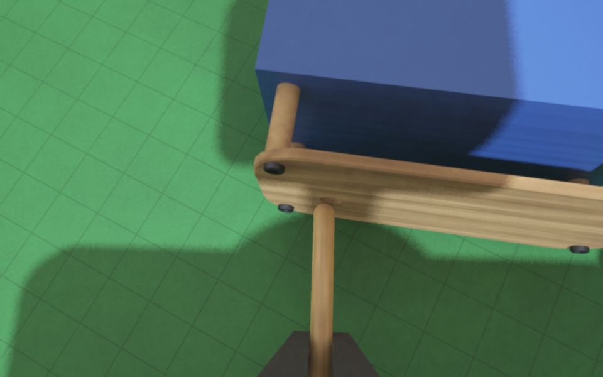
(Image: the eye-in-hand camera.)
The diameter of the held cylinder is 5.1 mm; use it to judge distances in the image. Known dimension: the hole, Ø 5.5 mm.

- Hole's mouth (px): [330, 200]
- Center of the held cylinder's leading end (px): [324, 203]
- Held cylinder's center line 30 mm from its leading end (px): [321, 329]
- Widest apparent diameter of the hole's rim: 22 px
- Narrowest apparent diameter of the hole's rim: 6 px
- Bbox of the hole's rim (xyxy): [319, 197, 341, 203]
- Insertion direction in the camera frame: [0.15, -0.95, 0.28]
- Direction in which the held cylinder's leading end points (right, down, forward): [0.04, -0.95, 0.30]
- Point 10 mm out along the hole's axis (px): [324, 240]
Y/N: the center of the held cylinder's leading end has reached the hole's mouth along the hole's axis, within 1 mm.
Yes
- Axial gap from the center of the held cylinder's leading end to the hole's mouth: 0 mm
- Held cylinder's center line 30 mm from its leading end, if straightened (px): [306, 328]
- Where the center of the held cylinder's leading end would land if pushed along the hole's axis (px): [324, 203]
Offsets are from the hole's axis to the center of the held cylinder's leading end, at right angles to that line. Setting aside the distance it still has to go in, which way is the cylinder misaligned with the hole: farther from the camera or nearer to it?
Farther
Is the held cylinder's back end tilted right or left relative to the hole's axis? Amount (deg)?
Right, 7°
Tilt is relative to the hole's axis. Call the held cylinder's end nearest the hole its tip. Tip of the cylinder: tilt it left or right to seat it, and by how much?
Right by 7°
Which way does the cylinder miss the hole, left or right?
left
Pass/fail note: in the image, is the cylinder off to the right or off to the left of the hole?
Off to the left
